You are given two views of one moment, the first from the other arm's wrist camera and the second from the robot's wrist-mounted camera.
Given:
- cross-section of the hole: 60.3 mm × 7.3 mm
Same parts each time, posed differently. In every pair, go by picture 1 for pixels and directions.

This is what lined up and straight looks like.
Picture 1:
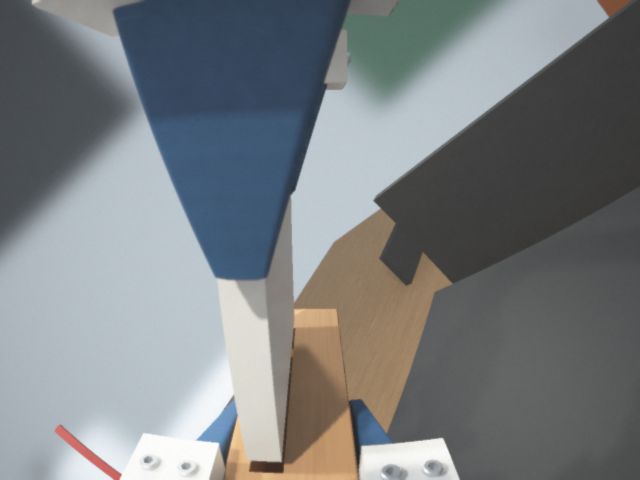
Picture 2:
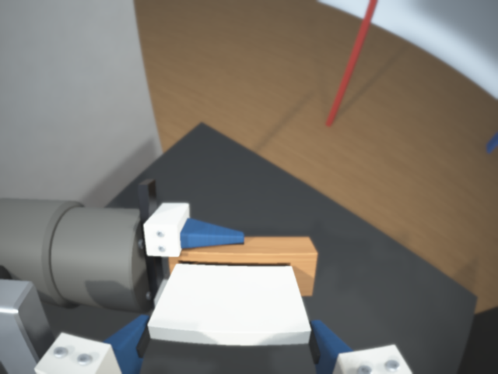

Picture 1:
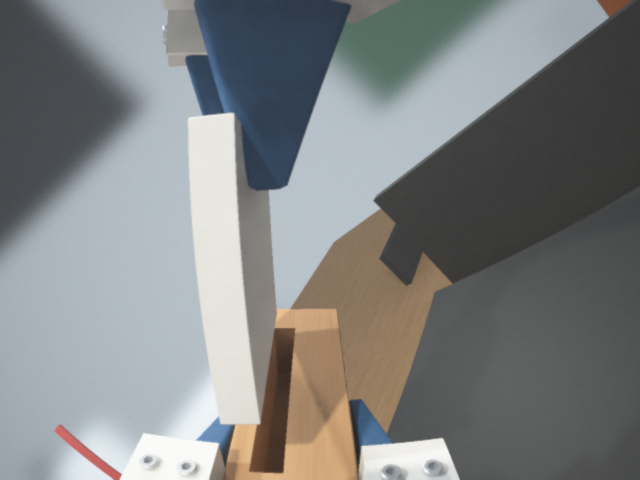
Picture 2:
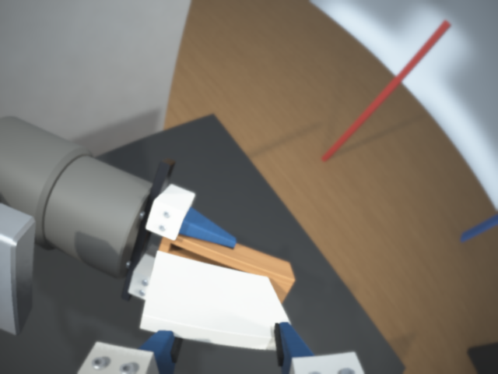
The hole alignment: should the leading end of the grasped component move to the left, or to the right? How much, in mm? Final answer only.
Right, 4.5 mm

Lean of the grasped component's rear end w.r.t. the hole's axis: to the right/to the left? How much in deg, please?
Left, 1 degree

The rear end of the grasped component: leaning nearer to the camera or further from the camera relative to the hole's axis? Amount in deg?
Further, 10 degrees

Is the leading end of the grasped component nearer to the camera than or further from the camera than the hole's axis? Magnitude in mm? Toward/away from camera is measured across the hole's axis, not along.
Nearer, 2.6 mm

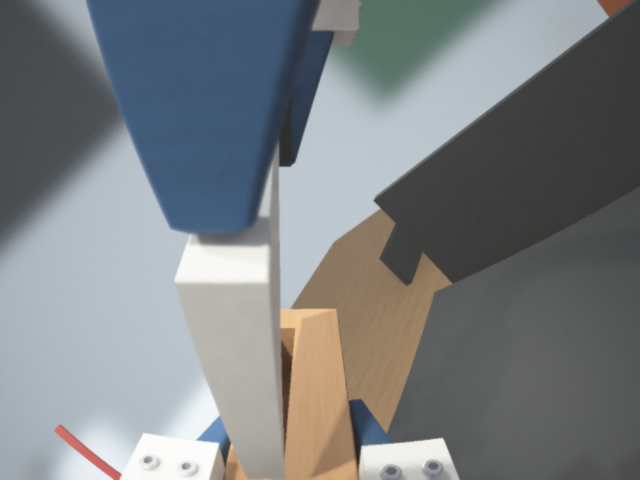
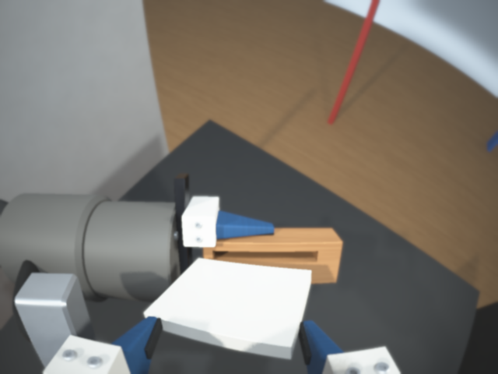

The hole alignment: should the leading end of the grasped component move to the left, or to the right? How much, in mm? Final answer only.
Right, 2.1 mm

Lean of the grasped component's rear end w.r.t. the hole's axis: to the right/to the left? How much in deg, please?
0 degrees

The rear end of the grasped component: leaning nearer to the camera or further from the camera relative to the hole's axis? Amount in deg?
Nearer, 19 degrees

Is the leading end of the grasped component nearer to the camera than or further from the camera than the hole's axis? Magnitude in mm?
Nearer, 8.0 mm

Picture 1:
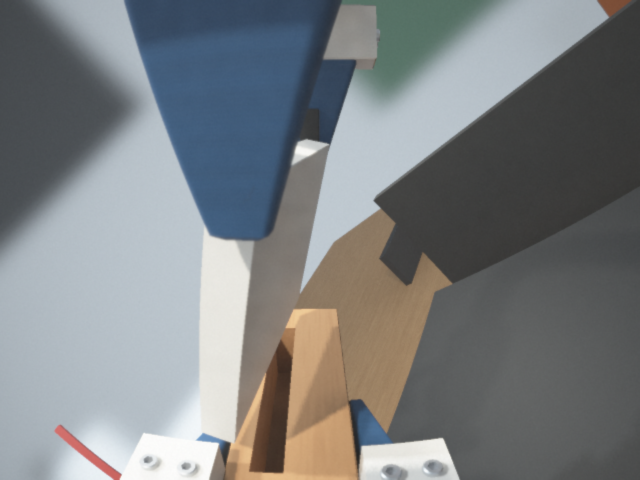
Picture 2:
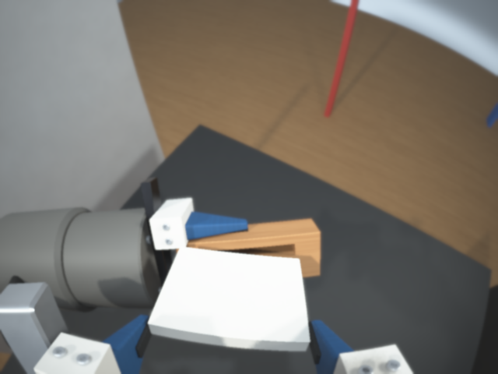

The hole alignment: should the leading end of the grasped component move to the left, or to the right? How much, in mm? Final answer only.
Right, 3.3 mm

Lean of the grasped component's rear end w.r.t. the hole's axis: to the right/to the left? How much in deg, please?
Right, 10 degrees

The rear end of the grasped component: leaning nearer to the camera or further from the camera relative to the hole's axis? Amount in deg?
Nearer, 7 degrees

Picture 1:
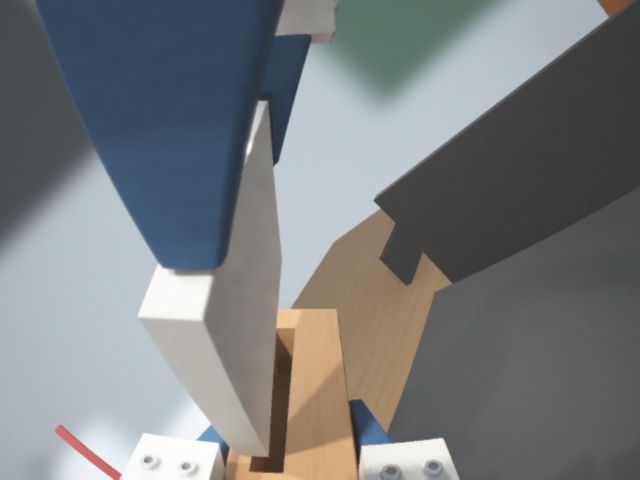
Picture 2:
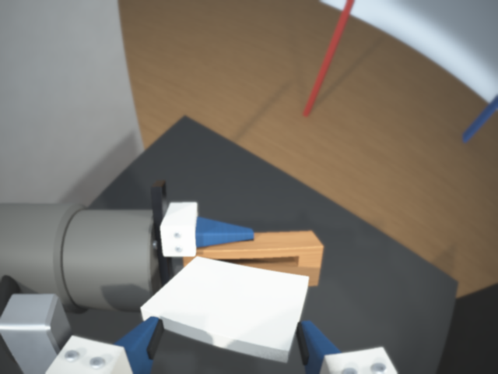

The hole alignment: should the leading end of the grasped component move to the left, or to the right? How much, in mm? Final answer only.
Right, 3.0 mm

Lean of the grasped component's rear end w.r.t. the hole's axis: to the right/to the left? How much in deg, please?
Left, 4 degrees

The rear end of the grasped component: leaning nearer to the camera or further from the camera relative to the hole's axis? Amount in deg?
Nearer, 24 degrees

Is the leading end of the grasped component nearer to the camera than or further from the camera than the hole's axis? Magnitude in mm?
Further, 0.6 mm

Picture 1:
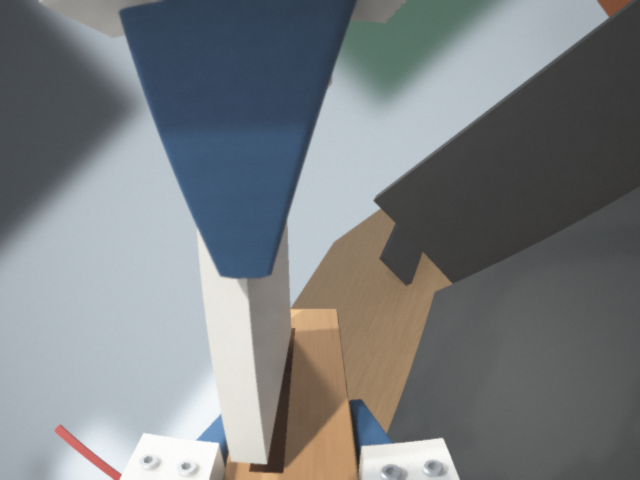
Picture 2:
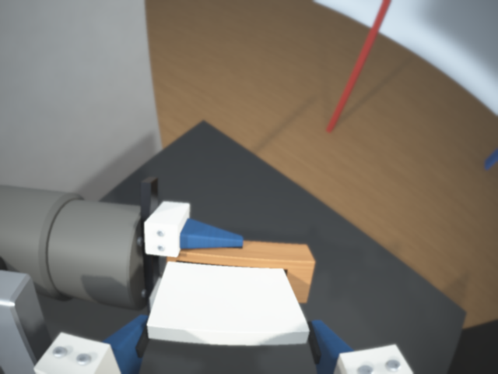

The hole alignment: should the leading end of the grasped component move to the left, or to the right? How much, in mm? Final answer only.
Right, 2.1 mm

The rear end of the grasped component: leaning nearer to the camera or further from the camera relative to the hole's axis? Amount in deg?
Further, 5 degrees

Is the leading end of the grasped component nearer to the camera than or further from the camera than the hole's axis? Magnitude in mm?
Nearer, 2.6 mm
